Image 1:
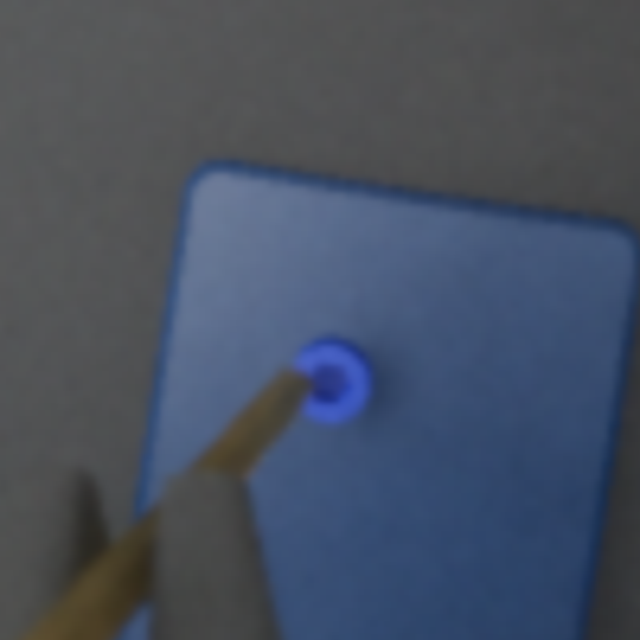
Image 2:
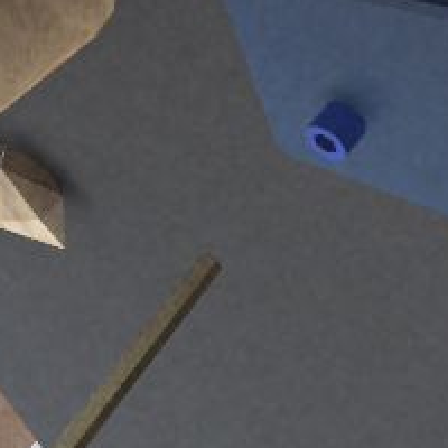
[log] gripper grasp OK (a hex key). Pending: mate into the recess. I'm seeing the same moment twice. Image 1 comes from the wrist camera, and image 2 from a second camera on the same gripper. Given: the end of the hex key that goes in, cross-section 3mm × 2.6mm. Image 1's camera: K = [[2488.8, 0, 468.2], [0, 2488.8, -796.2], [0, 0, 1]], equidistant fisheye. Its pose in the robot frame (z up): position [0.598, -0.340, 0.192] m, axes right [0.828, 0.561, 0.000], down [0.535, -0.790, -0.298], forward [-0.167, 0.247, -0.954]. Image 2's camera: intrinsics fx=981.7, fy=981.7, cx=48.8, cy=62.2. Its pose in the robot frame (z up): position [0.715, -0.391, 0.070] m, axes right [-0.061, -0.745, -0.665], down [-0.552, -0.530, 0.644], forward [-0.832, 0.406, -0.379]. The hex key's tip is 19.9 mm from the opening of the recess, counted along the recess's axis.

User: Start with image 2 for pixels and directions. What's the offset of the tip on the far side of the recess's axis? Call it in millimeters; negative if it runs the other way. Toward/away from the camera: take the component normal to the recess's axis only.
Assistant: 3.1
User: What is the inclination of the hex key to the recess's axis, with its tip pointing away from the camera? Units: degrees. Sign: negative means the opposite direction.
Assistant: -3
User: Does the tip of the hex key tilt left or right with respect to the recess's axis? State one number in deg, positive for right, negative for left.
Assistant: -2
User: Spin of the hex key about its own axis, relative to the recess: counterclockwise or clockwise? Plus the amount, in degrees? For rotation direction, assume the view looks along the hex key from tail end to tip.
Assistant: Hard to tell from this view: somewhere between 15 deg clockwise and 22 deg counterclockwise. A closer look or another angle would help.
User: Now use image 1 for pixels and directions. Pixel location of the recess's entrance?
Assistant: x=329, y=383
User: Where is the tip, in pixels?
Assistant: x=293, y=386
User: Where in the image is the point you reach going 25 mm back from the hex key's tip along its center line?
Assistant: x=233, y=456
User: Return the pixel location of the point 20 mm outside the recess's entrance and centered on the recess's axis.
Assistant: x=312, y=434
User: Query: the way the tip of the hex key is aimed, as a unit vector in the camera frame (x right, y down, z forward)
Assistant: [0.06, 0.31, 0.95]
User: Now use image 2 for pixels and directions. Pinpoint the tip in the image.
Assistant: x=212, y=260
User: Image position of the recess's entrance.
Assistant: x=325, y=143
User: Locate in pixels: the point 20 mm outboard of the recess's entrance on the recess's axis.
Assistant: x=227, y=261
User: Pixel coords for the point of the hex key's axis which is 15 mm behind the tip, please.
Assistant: x=134, y=361
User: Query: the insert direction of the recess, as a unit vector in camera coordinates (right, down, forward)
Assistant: [0.66, -0.64, 0.38]
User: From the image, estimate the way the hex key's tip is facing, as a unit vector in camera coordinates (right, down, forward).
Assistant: [0.64, -0.69, 0.34]
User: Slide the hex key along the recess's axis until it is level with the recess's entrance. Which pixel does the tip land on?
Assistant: x=307, y=145
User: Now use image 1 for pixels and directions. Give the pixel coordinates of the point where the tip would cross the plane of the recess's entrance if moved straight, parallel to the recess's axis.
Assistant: x=312, y=341
